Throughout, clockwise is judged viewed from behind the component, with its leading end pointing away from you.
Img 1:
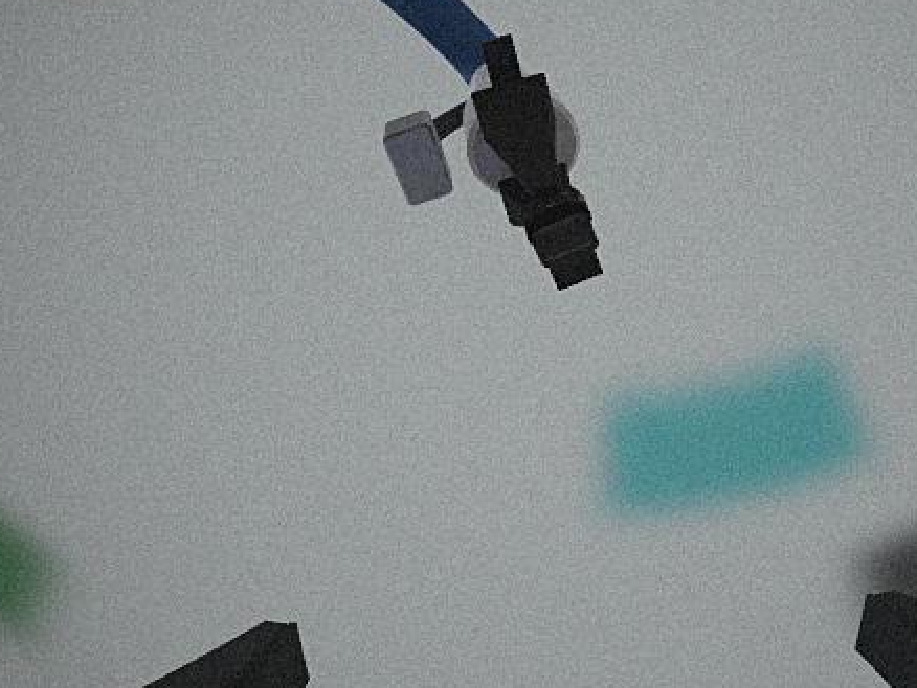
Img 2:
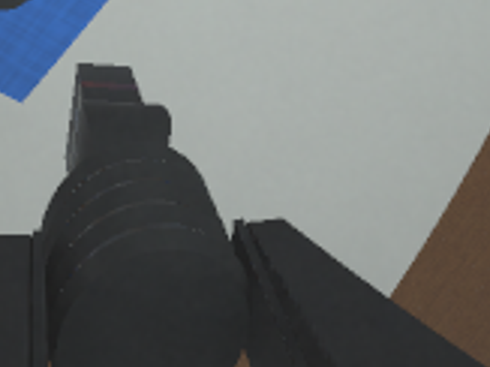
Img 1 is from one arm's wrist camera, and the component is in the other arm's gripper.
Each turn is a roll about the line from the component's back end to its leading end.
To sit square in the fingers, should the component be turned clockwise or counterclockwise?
counterclockwise
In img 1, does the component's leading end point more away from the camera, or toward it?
toward
